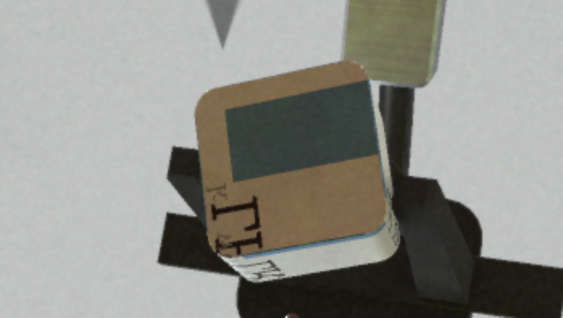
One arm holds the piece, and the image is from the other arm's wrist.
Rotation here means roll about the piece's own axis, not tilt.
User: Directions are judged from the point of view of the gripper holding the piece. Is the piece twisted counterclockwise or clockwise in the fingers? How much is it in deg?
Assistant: Clockwise, 18°
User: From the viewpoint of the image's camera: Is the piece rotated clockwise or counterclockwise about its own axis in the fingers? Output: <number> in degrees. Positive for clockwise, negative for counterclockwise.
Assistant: -18
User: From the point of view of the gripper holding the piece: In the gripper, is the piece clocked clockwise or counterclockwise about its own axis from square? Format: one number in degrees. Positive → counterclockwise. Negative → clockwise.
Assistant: -18
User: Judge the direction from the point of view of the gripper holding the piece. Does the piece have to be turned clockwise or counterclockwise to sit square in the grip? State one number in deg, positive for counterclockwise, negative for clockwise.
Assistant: +18
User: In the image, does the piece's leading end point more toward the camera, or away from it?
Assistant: Toward
